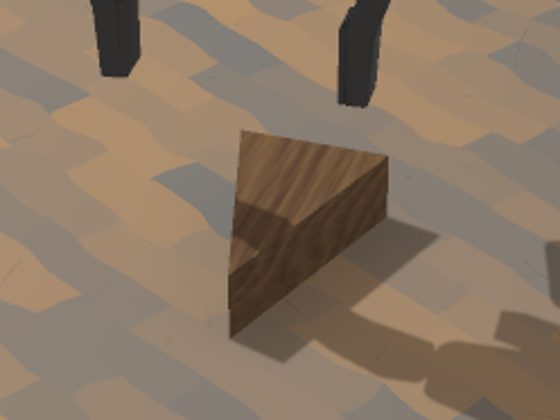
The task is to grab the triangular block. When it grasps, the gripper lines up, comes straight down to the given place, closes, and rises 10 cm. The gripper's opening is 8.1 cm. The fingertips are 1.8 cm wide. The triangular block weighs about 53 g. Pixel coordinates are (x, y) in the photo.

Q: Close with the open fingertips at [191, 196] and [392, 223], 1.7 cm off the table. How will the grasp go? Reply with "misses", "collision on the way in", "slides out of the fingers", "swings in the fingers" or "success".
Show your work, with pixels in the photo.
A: Way in: clear.
The fingers overlap it by 1.2 cm from their tips.
Width at the pads: 4.6 cm
Once gripped, the pads press on it about 15° from head-on.
Weight: about 53 g
Center of mass: [287, 215], 0.1 cm horizontally from the middle of where it's gripped
The pads can hold that.
Answer: success
